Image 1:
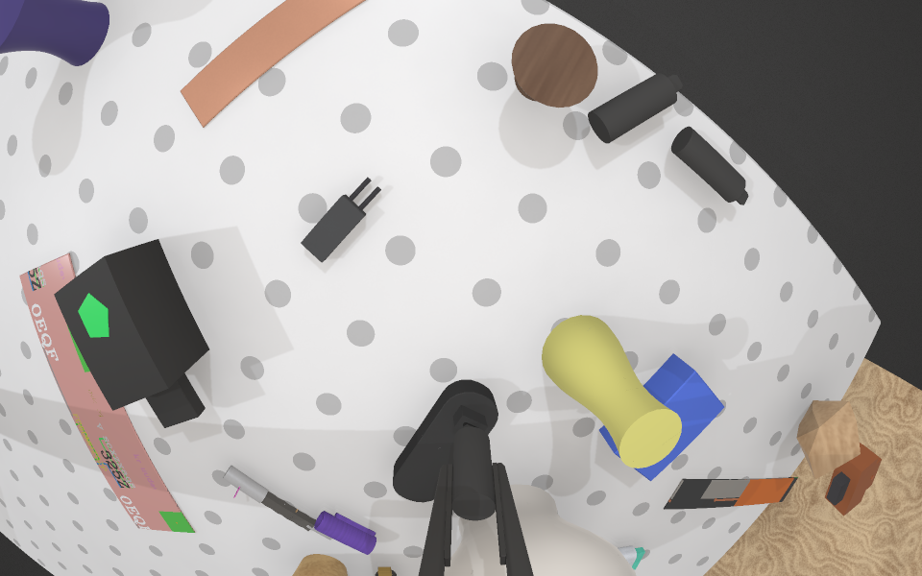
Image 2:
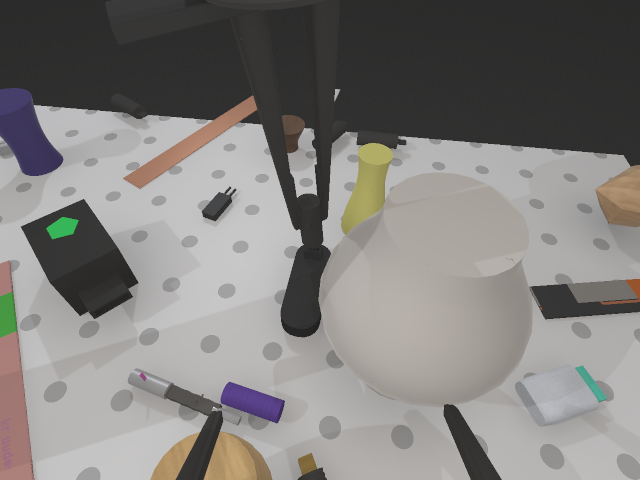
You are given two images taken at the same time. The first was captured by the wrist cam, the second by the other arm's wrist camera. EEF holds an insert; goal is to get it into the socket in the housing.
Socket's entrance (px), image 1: [471, 427]
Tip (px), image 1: [471, 427]
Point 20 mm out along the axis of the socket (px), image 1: [477, 458]
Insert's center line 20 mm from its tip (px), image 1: [472, 459]
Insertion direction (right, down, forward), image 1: [-0.08, -0.28, 0.96]
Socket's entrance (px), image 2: [313, 248]
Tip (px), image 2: [313, 248]
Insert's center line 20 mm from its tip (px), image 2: [311, 228]
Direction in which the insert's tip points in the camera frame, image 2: [0.07, 0.61, 0.79]
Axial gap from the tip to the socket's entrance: 0 mm
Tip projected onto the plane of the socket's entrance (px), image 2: [313, 248]
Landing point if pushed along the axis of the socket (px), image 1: [471, 427]
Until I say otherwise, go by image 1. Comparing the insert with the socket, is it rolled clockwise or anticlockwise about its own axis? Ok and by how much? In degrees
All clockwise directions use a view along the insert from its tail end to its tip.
3 degrees anticlockwise
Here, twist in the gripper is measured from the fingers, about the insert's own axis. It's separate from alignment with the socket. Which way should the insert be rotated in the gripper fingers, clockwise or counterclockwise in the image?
Counterclockwise
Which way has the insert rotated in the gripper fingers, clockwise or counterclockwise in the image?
Clockwise
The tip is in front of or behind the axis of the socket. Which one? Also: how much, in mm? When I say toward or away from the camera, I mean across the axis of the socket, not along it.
0 mm
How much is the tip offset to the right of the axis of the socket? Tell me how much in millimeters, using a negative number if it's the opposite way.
0
